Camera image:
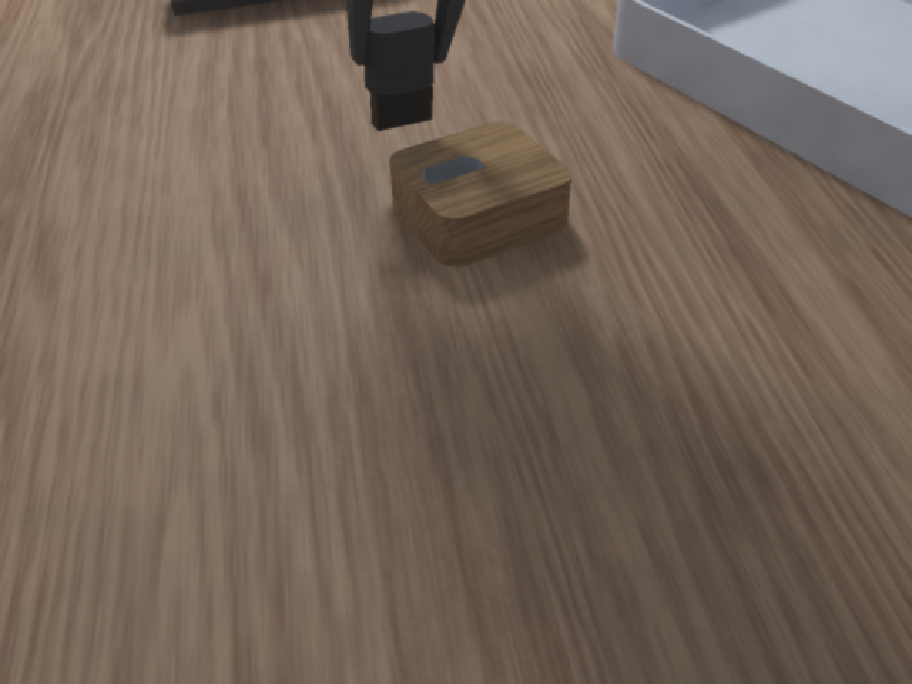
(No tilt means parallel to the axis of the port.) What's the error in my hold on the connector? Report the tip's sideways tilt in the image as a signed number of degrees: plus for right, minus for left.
-2°

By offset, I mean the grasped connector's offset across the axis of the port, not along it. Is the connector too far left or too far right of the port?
left

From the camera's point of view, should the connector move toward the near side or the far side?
Toward the near side.

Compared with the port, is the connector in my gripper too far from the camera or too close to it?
It's too far from the camera.
